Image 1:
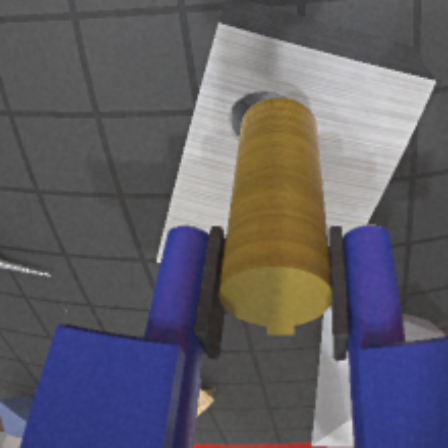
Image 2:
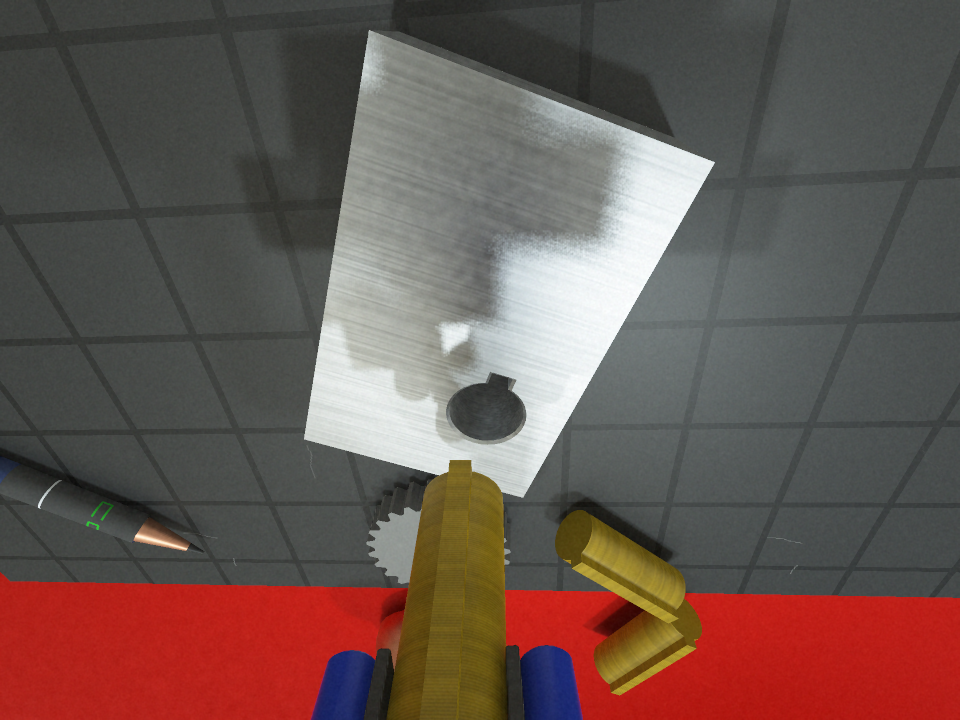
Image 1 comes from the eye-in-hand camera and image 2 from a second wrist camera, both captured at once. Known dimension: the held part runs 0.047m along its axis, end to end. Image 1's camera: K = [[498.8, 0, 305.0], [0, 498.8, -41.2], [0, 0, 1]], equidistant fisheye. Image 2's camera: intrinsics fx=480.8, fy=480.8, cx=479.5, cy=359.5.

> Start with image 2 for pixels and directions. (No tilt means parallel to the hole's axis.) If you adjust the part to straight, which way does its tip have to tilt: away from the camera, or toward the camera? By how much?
Toward the camera, 3 degrees
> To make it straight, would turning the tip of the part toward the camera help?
Yes
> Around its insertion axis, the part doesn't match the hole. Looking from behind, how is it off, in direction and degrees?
Counter-clockwise by 20°
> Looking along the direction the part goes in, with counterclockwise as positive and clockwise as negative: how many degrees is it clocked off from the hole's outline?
20°
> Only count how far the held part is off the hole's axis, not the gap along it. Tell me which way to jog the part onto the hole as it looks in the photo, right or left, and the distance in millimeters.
Right, 3.4 millimeters
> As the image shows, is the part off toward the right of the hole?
No
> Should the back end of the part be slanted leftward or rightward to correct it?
It should be slanted leftward.
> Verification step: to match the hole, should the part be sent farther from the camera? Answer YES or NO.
NO
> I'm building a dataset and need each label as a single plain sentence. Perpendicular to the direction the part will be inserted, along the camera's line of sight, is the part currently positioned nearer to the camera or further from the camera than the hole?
It is positioned further from the camera.
